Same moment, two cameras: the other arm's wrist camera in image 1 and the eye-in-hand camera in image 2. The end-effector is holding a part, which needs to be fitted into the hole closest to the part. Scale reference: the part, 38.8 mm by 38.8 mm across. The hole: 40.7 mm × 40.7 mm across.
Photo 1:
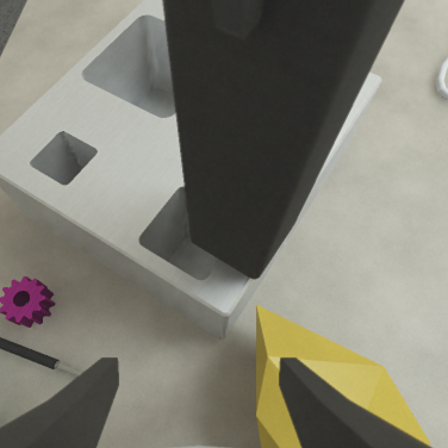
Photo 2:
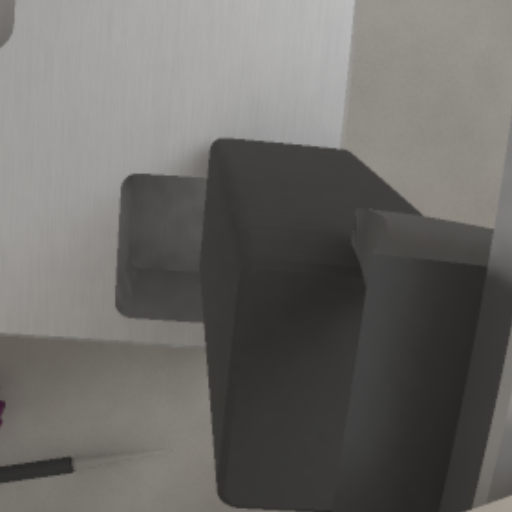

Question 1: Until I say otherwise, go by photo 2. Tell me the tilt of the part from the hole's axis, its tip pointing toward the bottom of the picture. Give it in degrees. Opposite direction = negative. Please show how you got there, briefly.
Tip at (276, 213)
50 mm back along its center line: (299, 263)
If it were straight, that would be at (296, 258)
The difference has a component of 5.1 px toward the bottom of the picture
At about 4.49 px/mm, that's 5.1 / 4.49 = 1.1 mm
Its rear end leans asin(1.1 / 50) = 1° that way, so its tip points toward the top of the picture
Answer: -1

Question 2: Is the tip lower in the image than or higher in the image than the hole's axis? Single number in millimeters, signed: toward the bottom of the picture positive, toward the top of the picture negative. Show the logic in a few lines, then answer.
Tip at (276, 213), hole at (192, 251)
Gap along the axis ≈ 1.7 mm
Pushed straight in, it lands at (276, 212)
Its miss has a component of 38.9 px toward the top of the picture
Scale that way ≈ 3.6 px/mm
Offset = 38.9 / 3.6 = 10.8 mm
Answer: -10.8

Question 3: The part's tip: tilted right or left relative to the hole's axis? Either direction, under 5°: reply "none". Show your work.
Tip at (276, 213)
50 mm back along its center line: (299, 263)
If it were straight, that would be at (296, 258)
The difference has a component of 4.1 px right
At about 4.6 px/mm, that's 4.1 / 4.6 = 0.9 mm
Its rear end leans asin(0.9 / 50) = 1° that way, so its tip points left
Answer: none
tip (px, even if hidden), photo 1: (242, 231)
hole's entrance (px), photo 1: (192, 230)
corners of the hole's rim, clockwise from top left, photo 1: (181, 183), (248, 219), (203, 283), (135, 241)
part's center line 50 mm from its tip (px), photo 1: (256, 163)
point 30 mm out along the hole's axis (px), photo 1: (188, 194)
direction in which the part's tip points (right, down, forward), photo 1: [0.03, 0.32, 0.95]
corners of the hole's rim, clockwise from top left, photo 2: (121, 172), (274, 183), (259, 327), (114, 317)
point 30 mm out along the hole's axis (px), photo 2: (191, 280)
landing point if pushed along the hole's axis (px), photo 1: (242, 232)
